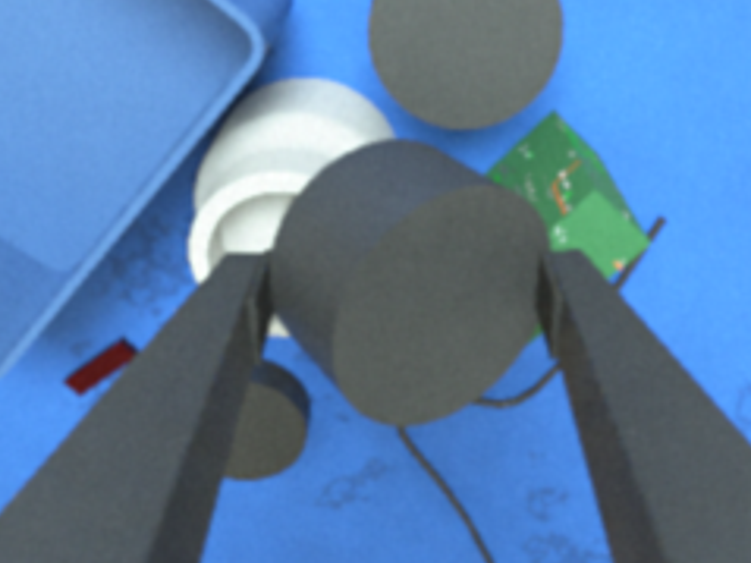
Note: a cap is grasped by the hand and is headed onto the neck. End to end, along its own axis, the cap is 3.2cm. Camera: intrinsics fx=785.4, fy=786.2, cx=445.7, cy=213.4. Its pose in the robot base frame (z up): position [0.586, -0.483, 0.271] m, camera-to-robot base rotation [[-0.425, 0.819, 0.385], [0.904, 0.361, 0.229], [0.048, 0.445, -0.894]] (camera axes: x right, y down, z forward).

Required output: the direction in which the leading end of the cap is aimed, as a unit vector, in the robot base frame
[0.21, -0.49, -0.84]
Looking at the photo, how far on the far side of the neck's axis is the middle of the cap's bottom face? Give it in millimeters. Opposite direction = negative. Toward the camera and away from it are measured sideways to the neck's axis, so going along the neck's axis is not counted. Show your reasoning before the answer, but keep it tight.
Leading end at x=377, y=251, neck at x=284, y=260
Gap along the axis ≈ 23.7 mm
Pushed straight on, it lands at x=380, y=209
Its miss has a component of 66.9 px to the near side
Scale that way ≈ 3.17 px/mm
Offset = 66.9 / 3.17 = 21.1 mm
Answer: -21.1
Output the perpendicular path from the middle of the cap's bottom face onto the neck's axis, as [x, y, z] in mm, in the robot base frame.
[25.8, -18.2, 0.0]
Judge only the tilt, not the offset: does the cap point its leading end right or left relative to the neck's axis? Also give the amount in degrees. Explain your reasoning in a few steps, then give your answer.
Leading end at x=377, y=251
30 mm back along its center line: x=447, y=307
If it were straight, that would be at x=373, y=319
The difference has a component of 72.4 px right
At about 4.58 px/mm, that's 72.4 / 4.58 = 15.8 mm
Its tail end leans asin(15.8 / 30) = 32° that way, so its leading end points left
Answer: 32 deg left
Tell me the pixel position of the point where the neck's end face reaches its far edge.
x=273, y=334
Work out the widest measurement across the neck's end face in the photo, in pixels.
183
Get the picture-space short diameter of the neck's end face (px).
155
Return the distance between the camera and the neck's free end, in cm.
22.7 cm
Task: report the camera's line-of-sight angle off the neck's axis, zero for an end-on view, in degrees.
31
